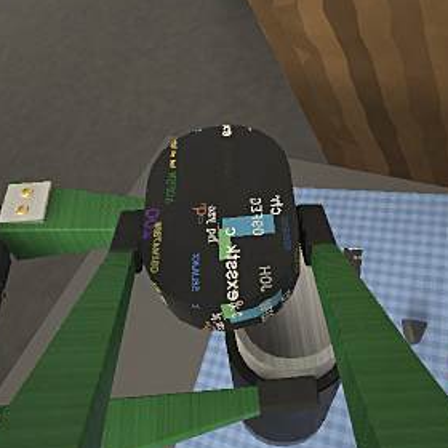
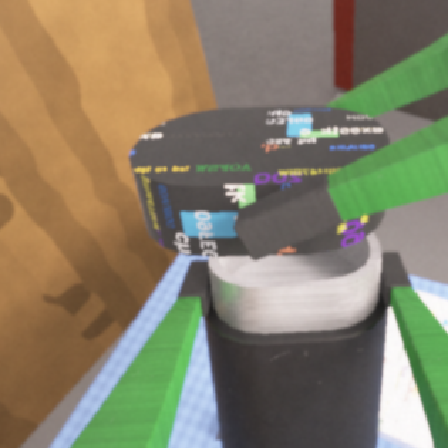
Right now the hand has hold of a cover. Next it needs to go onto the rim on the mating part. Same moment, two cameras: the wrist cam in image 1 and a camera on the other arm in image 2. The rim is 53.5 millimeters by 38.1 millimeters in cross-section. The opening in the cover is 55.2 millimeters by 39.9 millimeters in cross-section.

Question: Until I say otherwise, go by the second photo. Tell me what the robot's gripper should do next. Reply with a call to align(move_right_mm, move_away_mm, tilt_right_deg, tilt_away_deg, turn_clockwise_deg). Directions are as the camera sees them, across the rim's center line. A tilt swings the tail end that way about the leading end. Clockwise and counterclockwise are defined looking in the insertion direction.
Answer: align(7.0, 18.4, 1, 4, -2)
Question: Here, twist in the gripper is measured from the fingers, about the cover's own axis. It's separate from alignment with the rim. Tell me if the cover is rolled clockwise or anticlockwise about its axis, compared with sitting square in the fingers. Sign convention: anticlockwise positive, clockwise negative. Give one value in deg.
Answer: 0
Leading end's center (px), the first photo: (226, 233)
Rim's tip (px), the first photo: (286, 283)
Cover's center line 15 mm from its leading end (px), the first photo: (219, 206)
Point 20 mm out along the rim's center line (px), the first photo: (288, 256)
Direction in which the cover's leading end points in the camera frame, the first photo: [0.11, 0.69, 0.72]
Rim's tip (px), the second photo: (295, 246)
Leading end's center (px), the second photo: (268, 201)
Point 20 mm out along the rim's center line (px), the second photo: (294, 190)
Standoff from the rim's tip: 27 mm
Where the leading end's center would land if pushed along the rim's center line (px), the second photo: (273, 286)
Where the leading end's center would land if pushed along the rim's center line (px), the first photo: (230, 270)
